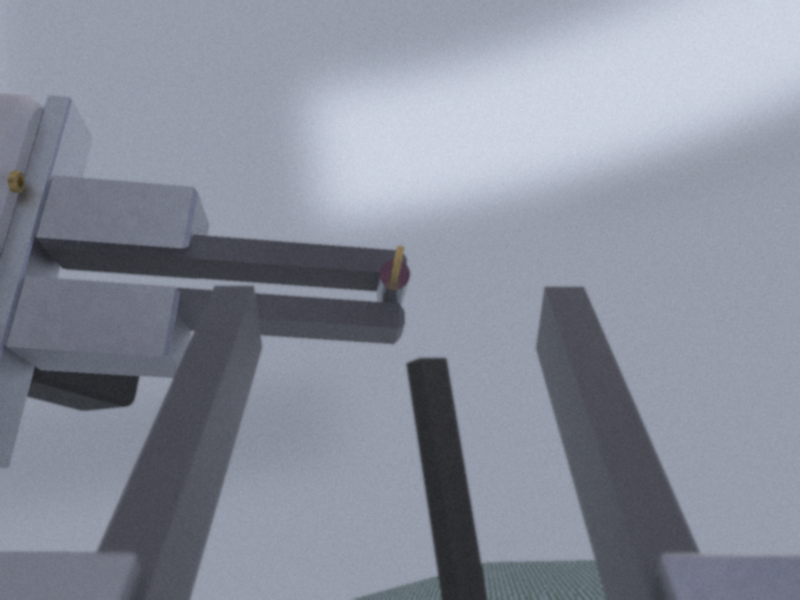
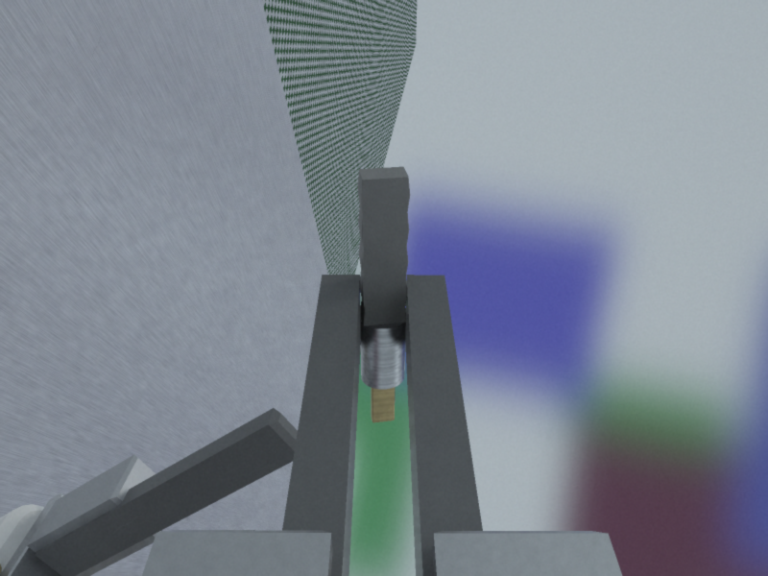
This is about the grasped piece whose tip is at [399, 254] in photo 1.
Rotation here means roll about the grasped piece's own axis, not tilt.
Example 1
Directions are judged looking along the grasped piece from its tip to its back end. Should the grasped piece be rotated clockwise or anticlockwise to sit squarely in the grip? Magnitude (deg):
anticlockwise, 9°

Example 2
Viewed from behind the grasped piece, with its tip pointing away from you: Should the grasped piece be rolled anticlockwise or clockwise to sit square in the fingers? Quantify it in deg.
clockwise, 9°

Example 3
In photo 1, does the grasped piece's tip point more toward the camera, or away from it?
toward

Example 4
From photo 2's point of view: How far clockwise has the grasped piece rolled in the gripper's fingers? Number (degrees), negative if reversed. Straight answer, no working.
-9
